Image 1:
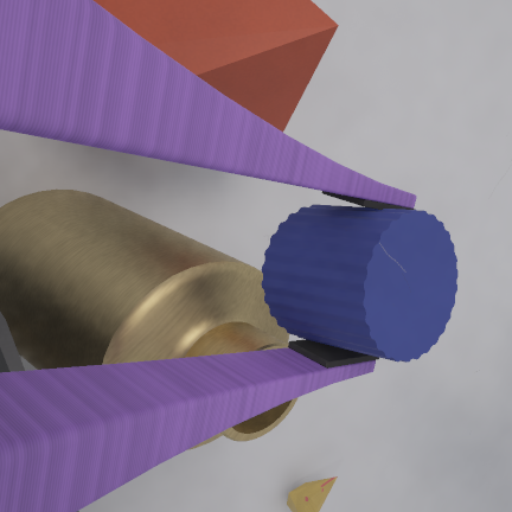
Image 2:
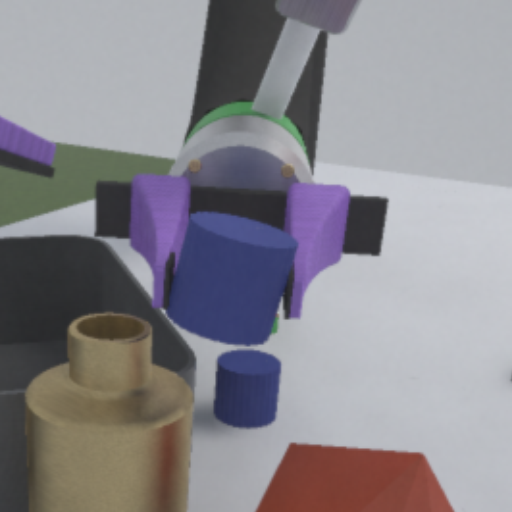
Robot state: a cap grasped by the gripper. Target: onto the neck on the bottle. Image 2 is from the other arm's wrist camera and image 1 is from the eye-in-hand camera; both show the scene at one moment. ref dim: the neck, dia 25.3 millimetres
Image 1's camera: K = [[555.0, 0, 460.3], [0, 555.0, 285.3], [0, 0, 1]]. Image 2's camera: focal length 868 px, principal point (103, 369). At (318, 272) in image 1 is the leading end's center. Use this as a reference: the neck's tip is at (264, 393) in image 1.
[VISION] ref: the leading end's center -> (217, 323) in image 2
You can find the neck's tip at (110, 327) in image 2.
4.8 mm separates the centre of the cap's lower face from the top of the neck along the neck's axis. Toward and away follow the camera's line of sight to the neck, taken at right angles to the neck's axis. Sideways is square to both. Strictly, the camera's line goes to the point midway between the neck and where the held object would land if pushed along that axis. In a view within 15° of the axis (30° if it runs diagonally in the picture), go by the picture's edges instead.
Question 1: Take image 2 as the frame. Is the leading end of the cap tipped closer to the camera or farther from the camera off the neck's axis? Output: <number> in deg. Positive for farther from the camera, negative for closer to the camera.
-1

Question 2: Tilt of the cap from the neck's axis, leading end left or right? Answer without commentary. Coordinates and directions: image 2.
Left

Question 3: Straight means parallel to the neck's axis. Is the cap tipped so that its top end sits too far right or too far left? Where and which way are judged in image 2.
right

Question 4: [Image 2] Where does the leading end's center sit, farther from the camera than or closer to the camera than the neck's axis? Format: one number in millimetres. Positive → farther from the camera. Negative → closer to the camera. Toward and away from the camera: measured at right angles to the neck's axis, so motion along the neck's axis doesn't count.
-6.1
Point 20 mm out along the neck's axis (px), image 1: (323, 429)
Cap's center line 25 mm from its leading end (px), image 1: (402, 284)
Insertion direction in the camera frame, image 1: [-0.82, -0.31, 0.48]
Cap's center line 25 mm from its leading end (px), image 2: (240, 241)
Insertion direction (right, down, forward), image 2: [-0.01, 0.91, 0.41]
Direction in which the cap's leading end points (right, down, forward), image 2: [-0.21, 0.89, 0.40]
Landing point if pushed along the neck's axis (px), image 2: (216, 338)
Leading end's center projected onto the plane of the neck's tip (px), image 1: (303, 266)

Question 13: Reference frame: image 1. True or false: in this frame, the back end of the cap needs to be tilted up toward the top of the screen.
False

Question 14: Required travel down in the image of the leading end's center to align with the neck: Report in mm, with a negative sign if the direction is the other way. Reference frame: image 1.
30.4
